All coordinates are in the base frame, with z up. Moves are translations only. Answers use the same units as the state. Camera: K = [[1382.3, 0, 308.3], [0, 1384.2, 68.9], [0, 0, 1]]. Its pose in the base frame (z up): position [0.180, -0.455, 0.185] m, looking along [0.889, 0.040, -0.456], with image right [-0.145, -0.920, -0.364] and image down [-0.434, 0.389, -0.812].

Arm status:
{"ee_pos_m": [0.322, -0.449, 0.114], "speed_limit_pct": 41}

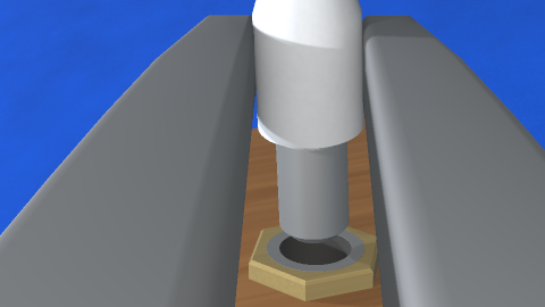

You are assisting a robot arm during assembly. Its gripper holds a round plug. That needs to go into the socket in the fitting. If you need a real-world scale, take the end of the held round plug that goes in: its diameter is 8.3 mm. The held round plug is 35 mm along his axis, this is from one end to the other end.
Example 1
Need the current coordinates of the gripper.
[0.322, -0.449, 0.114]
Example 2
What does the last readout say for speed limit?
41%
